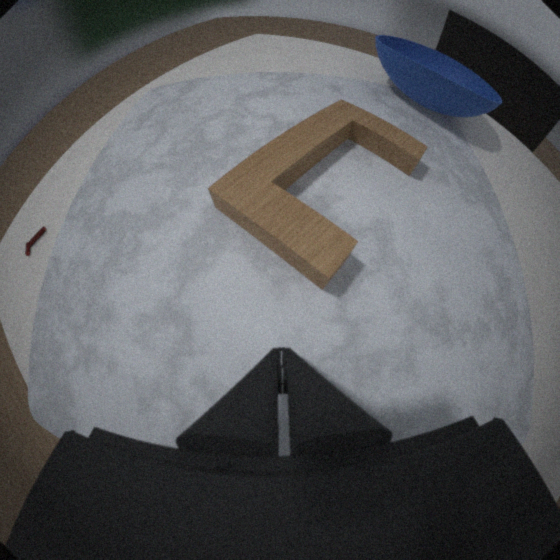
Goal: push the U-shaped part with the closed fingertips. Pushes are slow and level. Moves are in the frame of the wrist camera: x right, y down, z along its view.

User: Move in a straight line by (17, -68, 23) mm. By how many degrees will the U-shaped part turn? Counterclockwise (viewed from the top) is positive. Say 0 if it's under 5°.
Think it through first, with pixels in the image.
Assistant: The push goes from (281, 354) to (310, 226).
In the image, it goes mostly up.
The center of mass is at (324, 158).
The push's line passes through the center of mass.
Pushing up, through the center of mass, slides it with almost no turn.
Answer: 0

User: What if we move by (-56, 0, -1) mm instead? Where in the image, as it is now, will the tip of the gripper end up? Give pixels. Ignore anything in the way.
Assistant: (174, 350)

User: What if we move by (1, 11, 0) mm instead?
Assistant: (282, 375)
